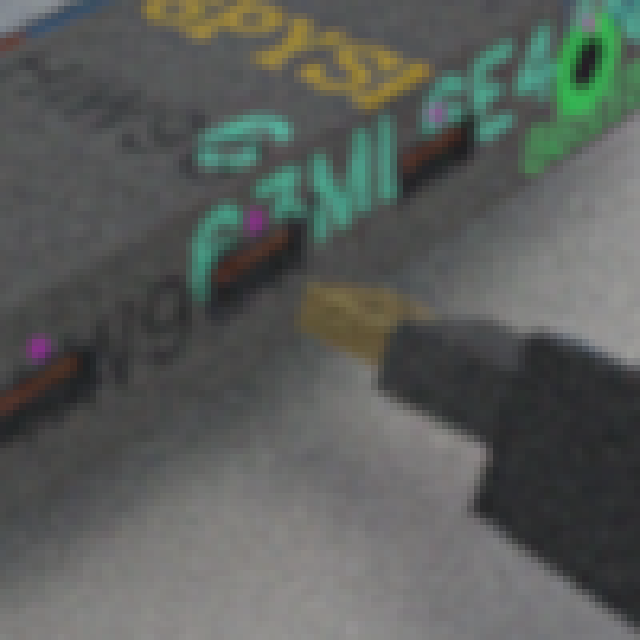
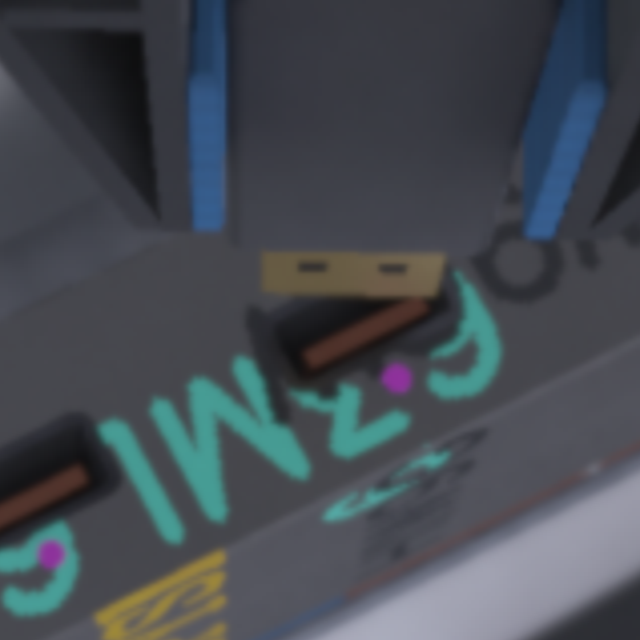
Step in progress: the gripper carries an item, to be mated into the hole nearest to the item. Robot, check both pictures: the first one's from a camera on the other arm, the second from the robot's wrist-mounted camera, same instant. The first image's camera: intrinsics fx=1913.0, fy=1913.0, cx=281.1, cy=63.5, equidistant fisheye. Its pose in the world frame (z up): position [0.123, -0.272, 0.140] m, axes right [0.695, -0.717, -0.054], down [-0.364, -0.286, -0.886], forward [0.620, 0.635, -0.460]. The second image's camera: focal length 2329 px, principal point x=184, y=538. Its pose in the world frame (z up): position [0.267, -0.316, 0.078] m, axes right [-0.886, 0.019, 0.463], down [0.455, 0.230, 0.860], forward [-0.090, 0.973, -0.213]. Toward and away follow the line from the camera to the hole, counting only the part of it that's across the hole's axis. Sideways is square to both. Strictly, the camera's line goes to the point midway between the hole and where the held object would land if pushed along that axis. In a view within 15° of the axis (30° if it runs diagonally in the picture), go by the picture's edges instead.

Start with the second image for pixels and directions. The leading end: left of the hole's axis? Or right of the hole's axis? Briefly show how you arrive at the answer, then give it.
Leading end at x=348, y=264, hole at x=361, y=317
Gap along the axis ≈ 10.1 mm
Pushed straight in, it lands at x=342, y=312
Its miss has a component of 19.6 px left
Scale that way ≈ 13.72 px/mm
Offset = 19.6 / 13.72 = 1.4 mm
Final answer: left

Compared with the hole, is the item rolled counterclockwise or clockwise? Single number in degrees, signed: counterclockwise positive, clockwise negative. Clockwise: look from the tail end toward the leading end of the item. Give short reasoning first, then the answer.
Across its leading end, its midline runs from x=261, y=263 to x=436, y=266
Matched to the hole, that would run from x=271, y=303 to x=425, y=226
So it's rolled about 29° clockwise
Final answer: -29

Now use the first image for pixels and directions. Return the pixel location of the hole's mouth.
x=256, y=266

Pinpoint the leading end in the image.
x=338, y=306

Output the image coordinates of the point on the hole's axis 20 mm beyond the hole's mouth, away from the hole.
x=407, y=340

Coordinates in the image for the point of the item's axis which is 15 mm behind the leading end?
x=455, y=364

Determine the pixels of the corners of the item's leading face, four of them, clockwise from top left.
x=306, y=283, x=381, y=286, x=367, y=328, x=292, y=327

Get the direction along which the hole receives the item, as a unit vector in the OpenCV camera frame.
[-0.72, -0.29, 0.64]

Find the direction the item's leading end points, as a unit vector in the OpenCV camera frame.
[-0.72, -0.29, 0.64]

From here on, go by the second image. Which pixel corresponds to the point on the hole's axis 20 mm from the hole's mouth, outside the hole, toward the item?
x=378, y=217

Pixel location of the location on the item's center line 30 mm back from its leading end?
x=375, y=82

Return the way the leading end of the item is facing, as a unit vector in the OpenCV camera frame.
[0.02, 0.23, 0.97]

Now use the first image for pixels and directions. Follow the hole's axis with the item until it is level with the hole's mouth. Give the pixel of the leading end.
x=264, y=270
